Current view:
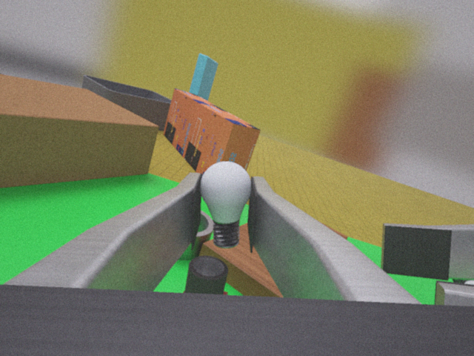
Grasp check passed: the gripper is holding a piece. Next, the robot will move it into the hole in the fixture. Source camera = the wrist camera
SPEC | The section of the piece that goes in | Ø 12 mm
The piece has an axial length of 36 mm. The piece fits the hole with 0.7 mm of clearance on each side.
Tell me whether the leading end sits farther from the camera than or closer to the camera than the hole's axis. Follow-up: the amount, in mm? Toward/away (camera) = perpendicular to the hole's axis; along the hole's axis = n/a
7 mm farther

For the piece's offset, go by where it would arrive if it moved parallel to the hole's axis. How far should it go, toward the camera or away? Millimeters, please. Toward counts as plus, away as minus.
+7 mm

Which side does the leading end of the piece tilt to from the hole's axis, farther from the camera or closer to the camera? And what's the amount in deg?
1° closer
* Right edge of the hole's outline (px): (224, 269)

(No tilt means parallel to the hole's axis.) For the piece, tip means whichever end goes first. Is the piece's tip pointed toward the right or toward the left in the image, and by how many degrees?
Toward the right, 11°
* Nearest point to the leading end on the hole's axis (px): (212, 248)
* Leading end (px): (226, 242)
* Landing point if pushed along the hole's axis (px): (222, 259)
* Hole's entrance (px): (208, 266)
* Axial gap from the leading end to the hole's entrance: 9 mm
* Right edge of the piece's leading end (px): (239, 242)

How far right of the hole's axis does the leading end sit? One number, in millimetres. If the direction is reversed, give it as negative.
5
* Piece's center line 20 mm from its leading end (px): (226, 199)
